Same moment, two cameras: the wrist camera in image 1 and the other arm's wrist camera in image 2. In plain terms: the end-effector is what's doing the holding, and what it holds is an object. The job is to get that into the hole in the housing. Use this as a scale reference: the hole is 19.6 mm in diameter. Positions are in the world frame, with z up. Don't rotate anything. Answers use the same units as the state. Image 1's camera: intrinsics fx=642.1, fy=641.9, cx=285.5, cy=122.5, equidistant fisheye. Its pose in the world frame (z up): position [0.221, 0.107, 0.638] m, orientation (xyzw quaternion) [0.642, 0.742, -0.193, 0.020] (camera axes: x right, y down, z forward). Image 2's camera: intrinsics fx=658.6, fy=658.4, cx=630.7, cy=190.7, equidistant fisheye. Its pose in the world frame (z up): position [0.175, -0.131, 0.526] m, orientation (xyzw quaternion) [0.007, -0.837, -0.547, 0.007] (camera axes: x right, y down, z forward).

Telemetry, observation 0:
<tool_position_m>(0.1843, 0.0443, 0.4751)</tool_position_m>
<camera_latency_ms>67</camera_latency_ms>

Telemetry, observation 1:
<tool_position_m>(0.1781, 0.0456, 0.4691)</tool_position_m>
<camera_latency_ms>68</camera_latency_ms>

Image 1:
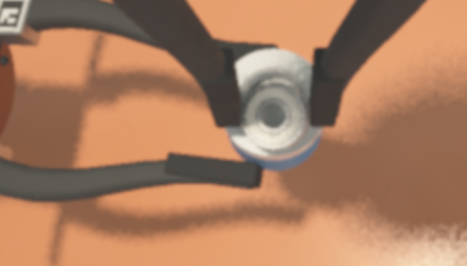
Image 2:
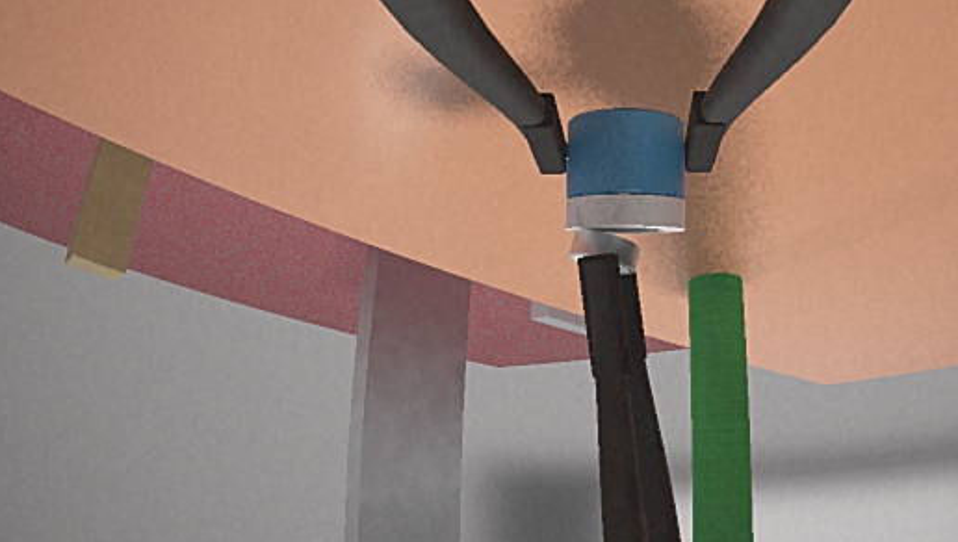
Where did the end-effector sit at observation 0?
(0.1843, 0.0443, 0.4751)
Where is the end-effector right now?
(0.1781, 0.0456, 0.4691)
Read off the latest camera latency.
68 ms
